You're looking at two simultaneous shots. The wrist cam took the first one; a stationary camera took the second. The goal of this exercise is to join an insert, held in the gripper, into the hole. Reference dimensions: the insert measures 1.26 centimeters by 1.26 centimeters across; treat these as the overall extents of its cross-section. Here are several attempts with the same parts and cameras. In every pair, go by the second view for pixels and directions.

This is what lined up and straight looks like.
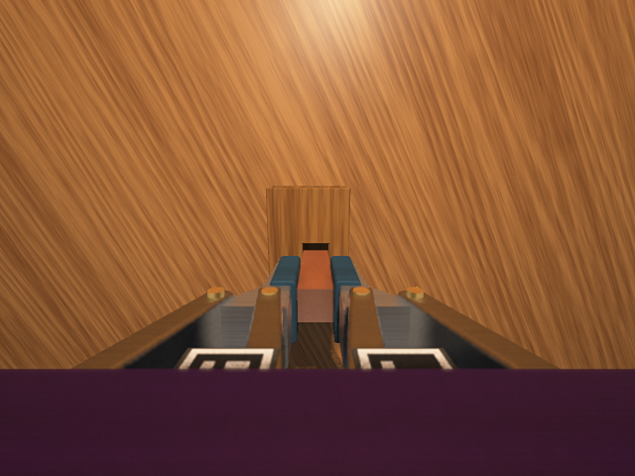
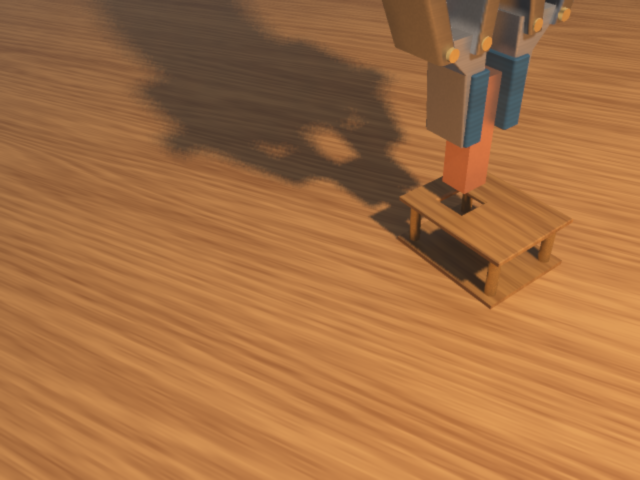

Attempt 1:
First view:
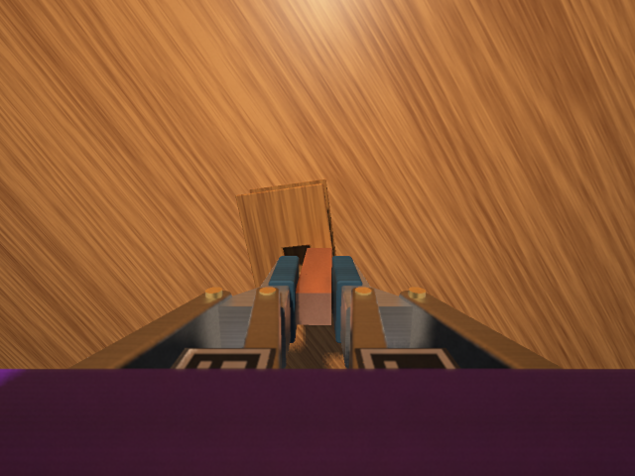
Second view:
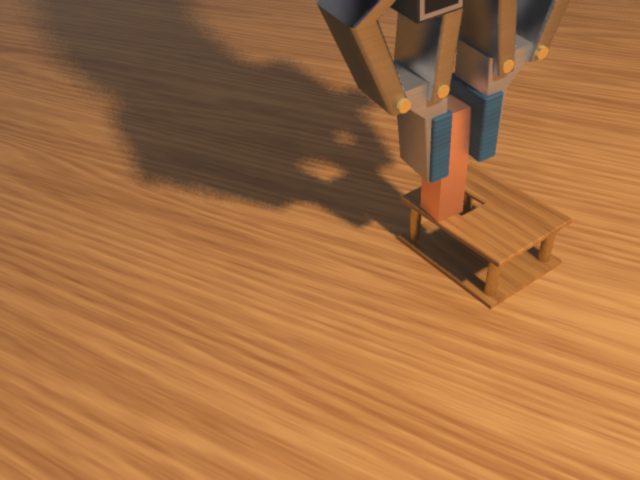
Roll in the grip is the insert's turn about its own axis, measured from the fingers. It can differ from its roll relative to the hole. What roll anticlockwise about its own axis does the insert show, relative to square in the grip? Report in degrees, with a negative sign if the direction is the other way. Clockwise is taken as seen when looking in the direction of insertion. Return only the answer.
1.1

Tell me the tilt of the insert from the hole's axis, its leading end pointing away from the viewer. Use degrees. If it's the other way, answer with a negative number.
1.4

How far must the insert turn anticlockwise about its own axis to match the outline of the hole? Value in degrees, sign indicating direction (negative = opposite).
7.2

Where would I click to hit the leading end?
[441, 209]

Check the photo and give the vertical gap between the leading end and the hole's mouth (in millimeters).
0 mm

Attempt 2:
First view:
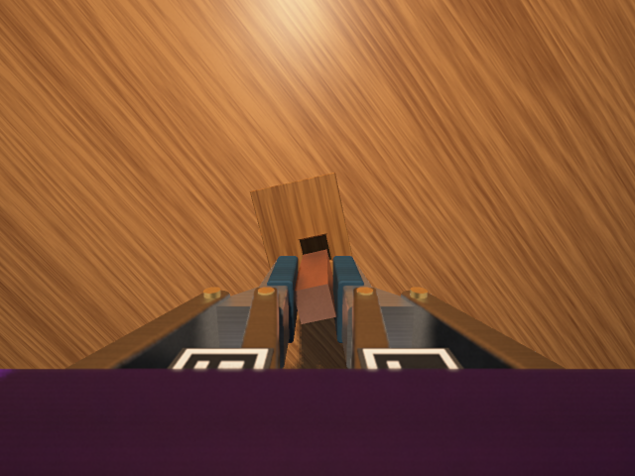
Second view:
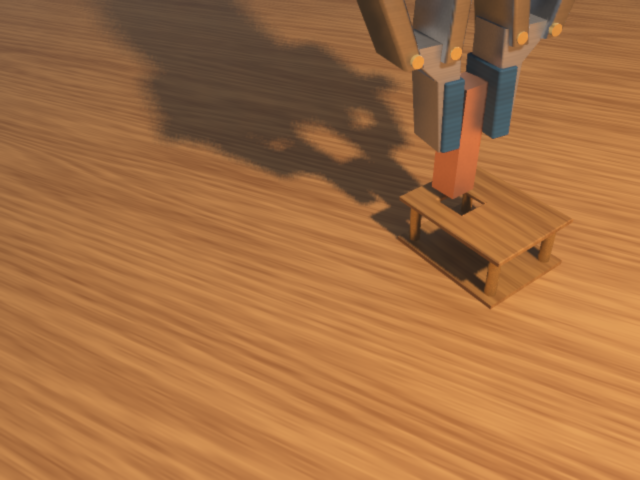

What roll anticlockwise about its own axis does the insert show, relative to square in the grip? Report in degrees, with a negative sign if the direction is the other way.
13.5

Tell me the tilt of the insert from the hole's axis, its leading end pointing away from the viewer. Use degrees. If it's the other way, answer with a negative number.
-1.1

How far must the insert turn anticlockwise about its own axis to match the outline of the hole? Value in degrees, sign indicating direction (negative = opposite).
-1.0

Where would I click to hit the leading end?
[452, 187]

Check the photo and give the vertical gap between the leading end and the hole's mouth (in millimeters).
4 mm

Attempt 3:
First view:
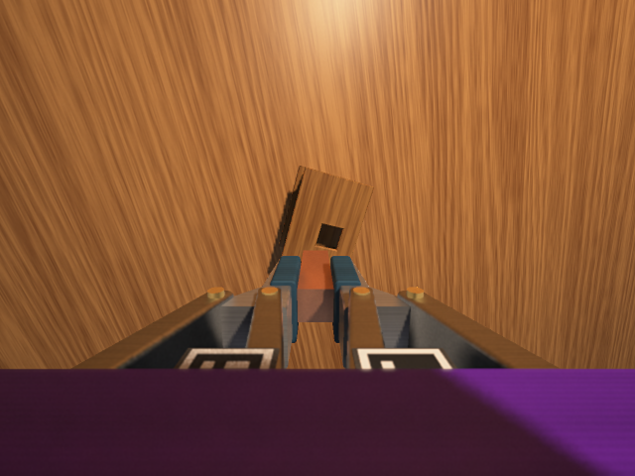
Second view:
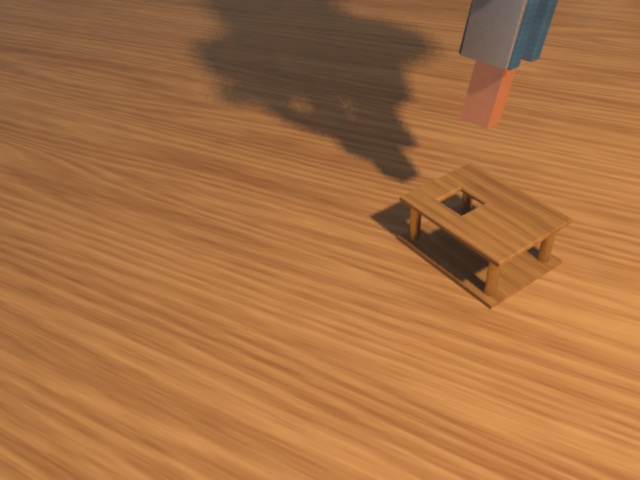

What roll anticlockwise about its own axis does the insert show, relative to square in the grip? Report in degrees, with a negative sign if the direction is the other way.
0.0

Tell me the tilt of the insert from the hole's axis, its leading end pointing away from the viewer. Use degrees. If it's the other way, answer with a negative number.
-8.7

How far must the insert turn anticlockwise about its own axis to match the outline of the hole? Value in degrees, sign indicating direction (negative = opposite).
-15.7

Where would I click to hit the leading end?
[479, 120]

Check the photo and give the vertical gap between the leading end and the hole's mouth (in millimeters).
31 mm
